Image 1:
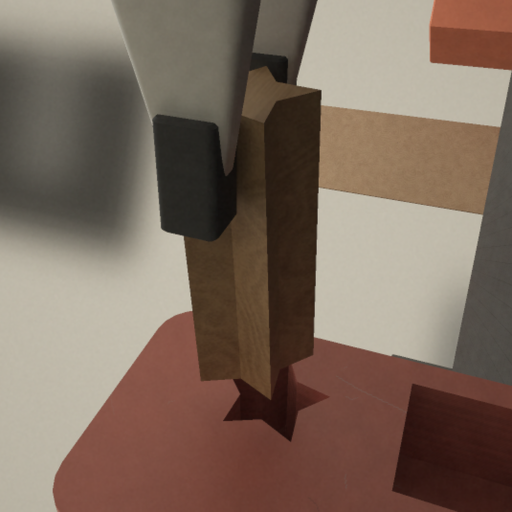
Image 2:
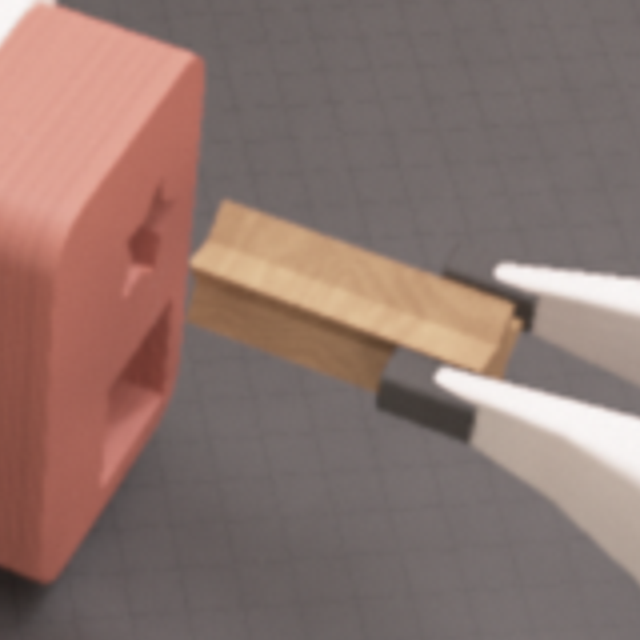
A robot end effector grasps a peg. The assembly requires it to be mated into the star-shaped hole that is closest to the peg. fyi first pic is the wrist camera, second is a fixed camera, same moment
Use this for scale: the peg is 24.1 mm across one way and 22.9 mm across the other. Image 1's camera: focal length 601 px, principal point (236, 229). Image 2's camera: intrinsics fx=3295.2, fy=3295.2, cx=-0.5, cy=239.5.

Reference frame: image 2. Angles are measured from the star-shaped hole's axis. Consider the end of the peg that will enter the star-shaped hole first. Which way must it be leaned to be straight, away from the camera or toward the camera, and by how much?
Toward the camera, 2°
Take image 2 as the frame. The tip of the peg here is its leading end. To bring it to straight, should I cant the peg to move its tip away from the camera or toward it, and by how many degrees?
Tip toward the camera, 2°
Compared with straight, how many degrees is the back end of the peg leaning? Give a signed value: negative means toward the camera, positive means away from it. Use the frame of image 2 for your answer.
-2°
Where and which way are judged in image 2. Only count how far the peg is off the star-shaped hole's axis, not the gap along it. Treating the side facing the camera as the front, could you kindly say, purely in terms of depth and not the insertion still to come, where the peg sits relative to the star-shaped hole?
In front of it
